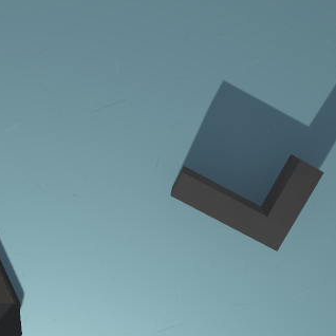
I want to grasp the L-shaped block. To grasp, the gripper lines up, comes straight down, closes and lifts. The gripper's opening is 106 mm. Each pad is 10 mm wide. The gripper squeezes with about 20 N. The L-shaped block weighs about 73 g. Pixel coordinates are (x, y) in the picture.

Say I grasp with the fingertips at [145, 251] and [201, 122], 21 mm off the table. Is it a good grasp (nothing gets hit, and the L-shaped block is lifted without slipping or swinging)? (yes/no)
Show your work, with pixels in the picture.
Way in: clear.
The fingers overlap it by 10 mm from their tips.
Width at the pads: 18 mm
Once gripped, the pads press on it head-on.
Weight: about 73 g
Center of mass: [250, 201], 56 mm horizontally from the middle of where it's gripped
The pads can hold that.
Answer: yes
